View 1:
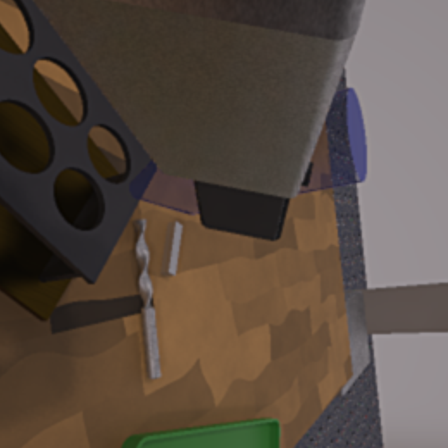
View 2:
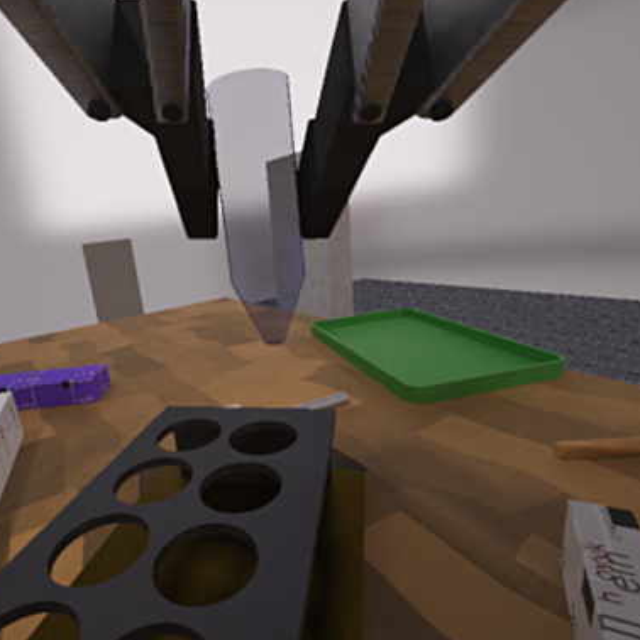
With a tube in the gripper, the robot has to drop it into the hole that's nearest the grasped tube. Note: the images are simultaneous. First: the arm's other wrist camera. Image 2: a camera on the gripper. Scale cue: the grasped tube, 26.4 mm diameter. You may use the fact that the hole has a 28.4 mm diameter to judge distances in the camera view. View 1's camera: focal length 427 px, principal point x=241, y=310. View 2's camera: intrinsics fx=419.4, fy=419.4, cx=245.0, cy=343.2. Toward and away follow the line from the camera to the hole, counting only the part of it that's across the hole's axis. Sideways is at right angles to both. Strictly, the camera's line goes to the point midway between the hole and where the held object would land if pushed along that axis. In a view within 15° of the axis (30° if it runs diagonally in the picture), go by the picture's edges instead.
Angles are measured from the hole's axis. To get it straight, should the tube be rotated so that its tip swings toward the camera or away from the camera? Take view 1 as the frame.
Away from the camera

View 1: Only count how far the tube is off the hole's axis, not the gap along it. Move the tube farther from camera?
Yes

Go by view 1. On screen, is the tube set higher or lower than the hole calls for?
lower

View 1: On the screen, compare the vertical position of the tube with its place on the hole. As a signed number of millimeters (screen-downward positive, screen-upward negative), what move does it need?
-1.9 mm

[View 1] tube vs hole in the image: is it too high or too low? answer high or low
low
